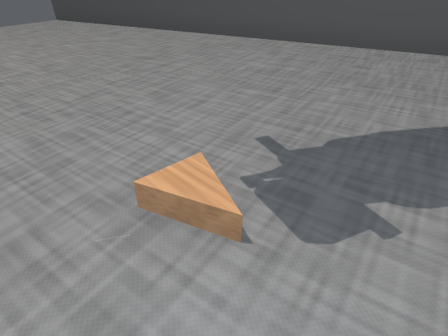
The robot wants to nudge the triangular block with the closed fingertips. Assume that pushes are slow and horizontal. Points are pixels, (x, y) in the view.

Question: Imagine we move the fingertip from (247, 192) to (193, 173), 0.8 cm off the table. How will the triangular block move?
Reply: It slides, and turns counterclockwise by about 20° (seen from above).
